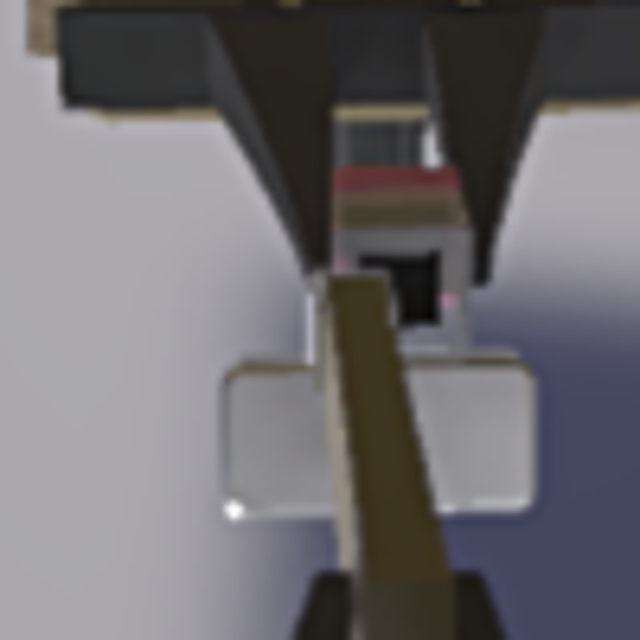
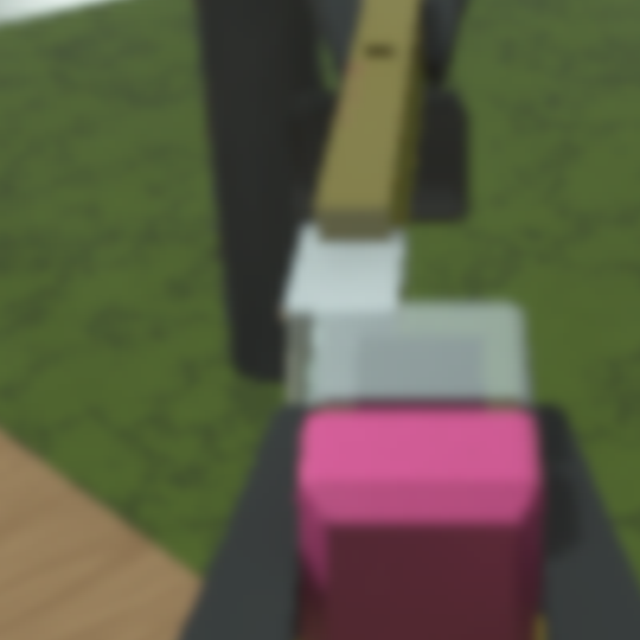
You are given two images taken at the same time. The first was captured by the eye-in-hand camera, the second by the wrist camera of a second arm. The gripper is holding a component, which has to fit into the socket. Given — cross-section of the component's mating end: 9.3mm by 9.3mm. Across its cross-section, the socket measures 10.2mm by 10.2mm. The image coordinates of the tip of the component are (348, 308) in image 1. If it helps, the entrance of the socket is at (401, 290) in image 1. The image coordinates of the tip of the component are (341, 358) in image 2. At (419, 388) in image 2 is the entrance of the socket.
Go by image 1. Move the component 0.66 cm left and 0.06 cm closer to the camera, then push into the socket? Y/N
No. That move goes the wrong way. Tilt the component's rear end 3 degrees left and 4 degrees farther from the camera, pivoting on its tip. Shift the component 0.66 cm right and 0.06 cm closer to the camera. Then guide it straight in.
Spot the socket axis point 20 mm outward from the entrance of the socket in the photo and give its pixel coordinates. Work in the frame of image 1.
(408, 361)
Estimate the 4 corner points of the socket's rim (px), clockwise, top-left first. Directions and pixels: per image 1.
(359, 252), (442, 250), (442, 327), (360, 329)
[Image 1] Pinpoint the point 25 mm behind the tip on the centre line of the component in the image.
(360, 386)
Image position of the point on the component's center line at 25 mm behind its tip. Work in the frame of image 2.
(364, 227)
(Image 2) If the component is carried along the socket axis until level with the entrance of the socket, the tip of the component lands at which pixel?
(340, 379)
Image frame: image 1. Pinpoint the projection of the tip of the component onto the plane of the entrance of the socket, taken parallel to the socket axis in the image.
(348, 298)
